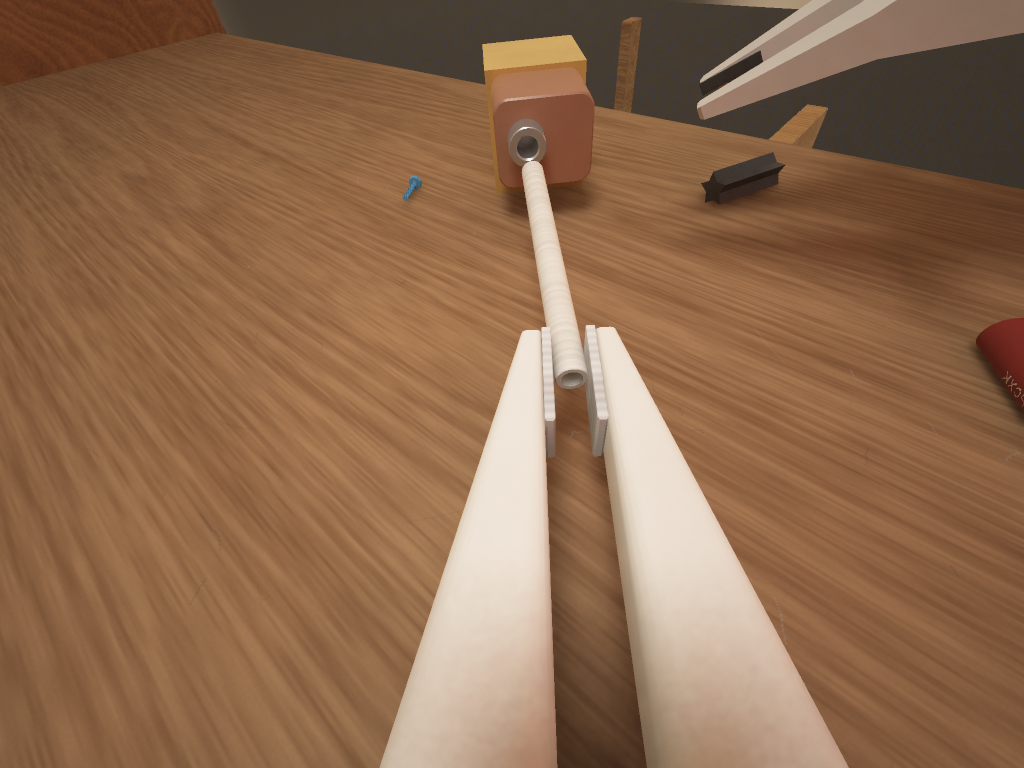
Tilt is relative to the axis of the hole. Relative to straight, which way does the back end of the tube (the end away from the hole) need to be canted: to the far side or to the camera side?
Camera side
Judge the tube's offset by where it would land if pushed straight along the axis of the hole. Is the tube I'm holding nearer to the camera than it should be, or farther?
It's farther than it should be.
